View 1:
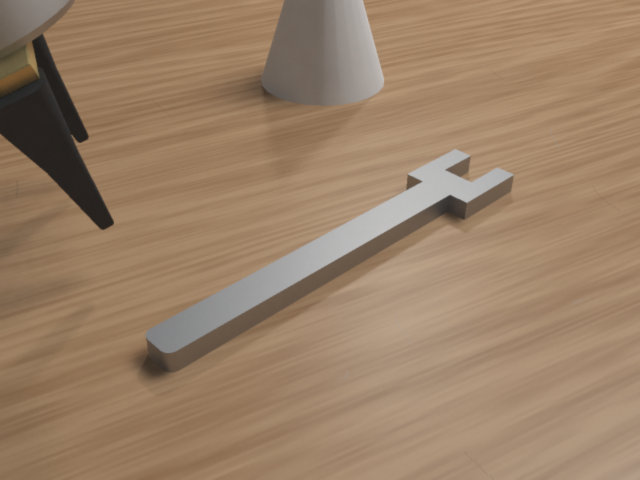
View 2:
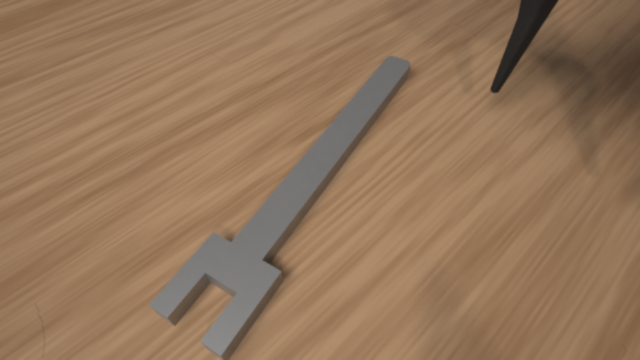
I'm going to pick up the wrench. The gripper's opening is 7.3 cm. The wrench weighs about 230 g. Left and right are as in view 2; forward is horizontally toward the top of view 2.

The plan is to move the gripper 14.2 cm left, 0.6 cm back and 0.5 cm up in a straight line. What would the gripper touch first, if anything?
Nothing
